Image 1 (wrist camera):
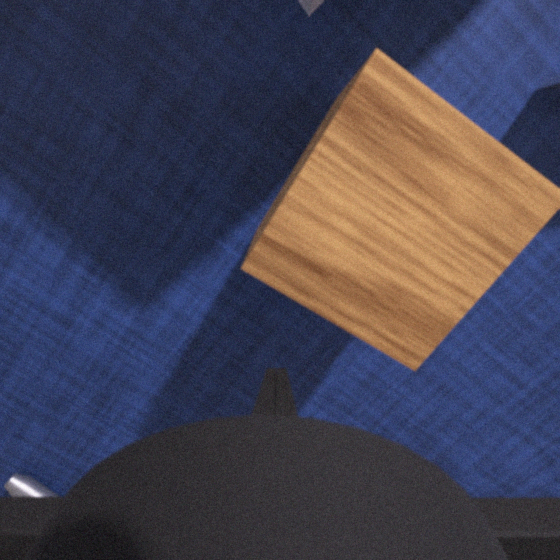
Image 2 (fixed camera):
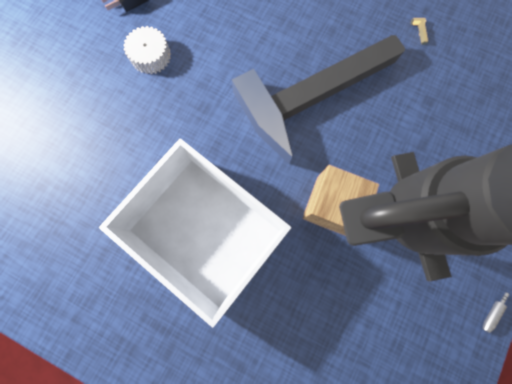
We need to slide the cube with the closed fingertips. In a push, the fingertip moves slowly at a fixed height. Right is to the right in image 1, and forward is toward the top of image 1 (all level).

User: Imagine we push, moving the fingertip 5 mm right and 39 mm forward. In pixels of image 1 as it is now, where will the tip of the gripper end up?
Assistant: [294, 243]

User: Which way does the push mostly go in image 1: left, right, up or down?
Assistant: up

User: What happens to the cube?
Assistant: It slides, and turns clockwise by about 20° (seen from above).

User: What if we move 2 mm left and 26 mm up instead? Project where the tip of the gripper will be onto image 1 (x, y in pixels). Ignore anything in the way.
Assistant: [266, 442]

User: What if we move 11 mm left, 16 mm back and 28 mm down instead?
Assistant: [249, 365]
